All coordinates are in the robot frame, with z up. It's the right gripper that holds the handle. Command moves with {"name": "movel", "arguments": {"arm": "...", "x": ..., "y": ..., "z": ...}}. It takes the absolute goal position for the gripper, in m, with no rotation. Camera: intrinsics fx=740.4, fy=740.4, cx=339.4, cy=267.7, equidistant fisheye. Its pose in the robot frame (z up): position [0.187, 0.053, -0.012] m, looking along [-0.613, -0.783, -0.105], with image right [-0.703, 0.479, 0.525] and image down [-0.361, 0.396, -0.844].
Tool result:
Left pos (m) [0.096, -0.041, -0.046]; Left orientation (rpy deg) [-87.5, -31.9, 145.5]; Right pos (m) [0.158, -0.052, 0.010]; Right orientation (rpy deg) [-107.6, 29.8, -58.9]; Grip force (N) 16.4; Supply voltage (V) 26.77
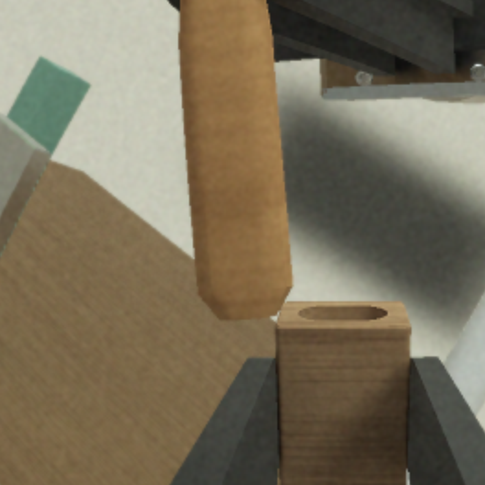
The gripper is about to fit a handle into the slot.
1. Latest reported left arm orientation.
[-87.5, -31.9, 145.5]
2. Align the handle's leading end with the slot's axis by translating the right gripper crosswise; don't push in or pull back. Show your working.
Now at [0.158, -0.052, 0.010]
Move by [-0.023, -0.016, 0.009]
x: 0.158 - 0.023 = 0.135
y: -0.052 - 0.016 = -0.068
z: 0.010 + 0.009 = 0.019
=> {"name": "movel", "arguments": {"arm": "right", "x": 0.135, "y": -0.068, "z": 0.019}}
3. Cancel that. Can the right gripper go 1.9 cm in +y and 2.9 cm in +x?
{"name": "movel", "arguments": {"arm": "right", "x": 0.187, "y": -0.033, "z": 0.010}}
